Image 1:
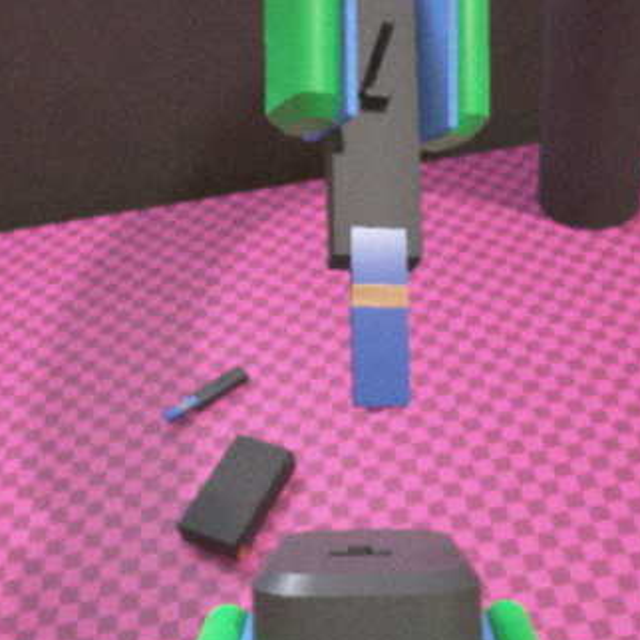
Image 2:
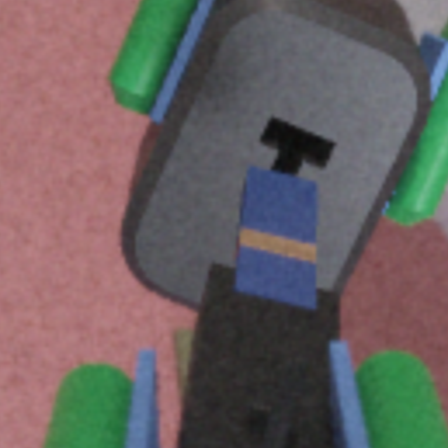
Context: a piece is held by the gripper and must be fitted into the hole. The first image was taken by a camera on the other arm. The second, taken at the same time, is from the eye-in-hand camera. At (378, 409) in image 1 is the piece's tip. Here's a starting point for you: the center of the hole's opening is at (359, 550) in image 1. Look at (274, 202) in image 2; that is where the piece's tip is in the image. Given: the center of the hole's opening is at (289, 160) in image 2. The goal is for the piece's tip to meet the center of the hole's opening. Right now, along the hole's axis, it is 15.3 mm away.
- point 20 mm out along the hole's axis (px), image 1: (357, 366)
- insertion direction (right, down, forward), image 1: [0.01, 1.00, -0.03]
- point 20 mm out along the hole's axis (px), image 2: (294, 245)
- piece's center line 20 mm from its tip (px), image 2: (264, 338)
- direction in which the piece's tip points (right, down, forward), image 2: [0.06, -0.35, 0.93]
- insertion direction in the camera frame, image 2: [0.01, -0.23, 0.97]
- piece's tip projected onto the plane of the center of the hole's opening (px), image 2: (272, 141)
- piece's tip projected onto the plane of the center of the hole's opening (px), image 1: (380, 552)
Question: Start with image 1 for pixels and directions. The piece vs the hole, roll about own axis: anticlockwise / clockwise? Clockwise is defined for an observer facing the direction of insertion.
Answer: anticlockwise
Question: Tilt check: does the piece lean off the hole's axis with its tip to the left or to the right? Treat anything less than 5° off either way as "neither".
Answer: neither
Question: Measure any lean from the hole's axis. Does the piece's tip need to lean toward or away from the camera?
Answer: It needs to lean away from the camera.
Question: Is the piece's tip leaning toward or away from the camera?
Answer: It's leaning toward the camera.
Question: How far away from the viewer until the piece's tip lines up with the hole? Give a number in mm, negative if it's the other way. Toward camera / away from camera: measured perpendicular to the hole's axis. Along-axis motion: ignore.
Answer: 1.1
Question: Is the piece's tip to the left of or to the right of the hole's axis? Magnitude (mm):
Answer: 2.2 mm right
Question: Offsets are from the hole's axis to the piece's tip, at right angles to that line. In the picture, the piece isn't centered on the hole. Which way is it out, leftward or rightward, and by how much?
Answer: Rightward, 2.2 mm
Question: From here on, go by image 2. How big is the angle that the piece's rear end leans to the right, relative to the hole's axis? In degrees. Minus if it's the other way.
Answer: -3
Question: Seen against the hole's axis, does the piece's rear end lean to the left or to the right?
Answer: left
